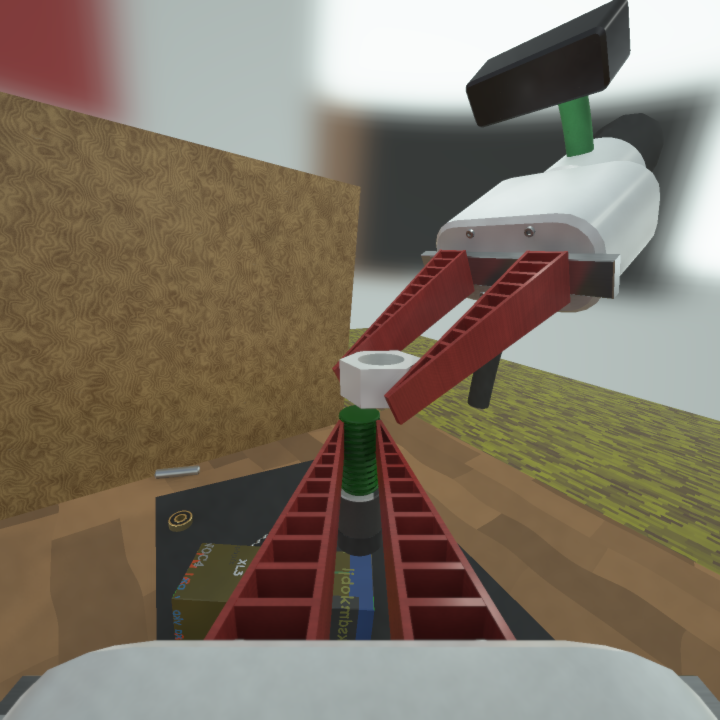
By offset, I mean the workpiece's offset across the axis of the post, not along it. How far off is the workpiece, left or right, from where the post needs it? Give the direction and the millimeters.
9.8 mm right
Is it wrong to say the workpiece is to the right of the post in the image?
No
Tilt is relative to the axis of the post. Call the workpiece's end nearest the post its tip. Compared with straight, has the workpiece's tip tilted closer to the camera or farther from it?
Closer to the camera.
